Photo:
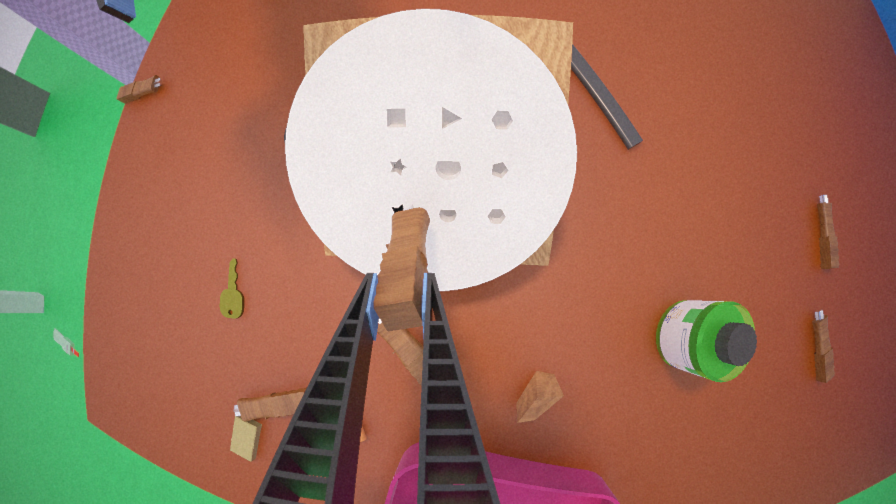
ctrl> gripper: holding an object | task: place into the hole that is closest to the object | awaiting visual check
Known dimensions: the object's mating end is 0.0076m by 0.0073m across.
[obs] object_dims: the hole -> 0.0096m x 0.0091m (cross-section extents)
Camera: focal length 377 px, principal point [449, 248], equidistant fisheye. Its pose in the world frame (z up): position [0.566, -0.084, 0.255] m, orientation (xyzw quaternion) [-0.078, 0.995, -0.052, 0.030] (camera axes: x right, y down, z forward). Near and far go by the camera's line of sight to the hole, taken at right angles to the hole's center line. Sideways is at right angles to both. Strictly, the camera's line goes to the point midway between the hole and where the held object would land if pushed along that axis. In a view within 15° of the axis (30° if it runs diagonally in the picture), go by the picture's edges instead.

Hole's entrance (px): [399, 212]
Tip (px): [411, 210]
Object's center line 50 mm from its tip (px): [402, 288]
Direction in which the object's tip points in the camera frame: [-0.01, -0.63, 0.78]
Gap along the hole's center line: 4.8 mm
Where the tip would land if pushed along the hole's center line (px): [413, 207]
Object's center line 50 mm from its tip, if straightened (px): [388, 267]
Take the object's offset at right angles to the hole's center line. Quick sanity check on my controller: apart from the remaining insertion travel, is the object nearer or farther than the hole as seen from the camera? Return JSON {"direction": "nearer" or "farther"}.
{"direction": "nearer"}
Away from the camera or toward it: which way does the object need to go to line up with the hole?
away
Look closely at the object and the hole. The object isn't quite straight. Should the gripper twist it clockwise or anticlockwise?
clockwise
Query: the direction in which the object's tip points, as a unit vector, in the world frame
[0.16, -0.69, -0.71]
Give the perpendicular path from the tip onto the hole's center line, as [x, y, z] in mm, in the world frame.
[6.4, 3.4, -1.8]
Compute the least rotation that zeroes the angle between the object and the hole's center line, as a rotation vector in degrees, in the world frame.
[10, 5, -3]
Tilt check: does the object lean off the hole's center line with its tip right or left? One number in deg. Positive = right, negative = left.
-9
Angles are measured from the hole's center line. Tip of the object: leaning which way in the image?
Left
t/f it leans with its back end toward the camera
false
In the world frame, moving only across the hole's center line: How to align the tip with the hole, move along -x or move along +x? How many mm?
+x, 6.4 mm
